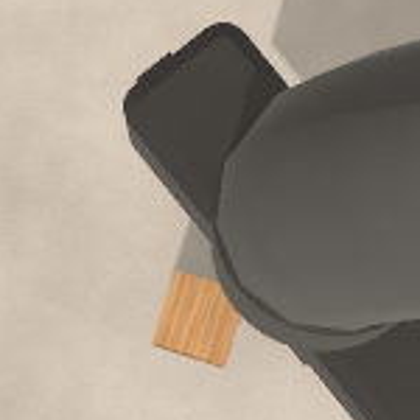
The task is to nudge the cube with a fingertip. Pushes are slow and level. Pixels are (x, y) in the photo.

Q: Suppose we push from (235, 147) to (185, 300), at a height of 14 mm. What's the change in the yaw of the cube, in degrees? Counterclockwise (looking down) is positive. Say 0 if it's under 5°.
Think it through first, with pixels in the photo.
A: In the photo, it goes mostly down.
The center of mass is at (200, 320).
The push's line passes left of the center of mass.
Pushing down, left of the center of mass, turns it counterclockwise.
Answer: 52
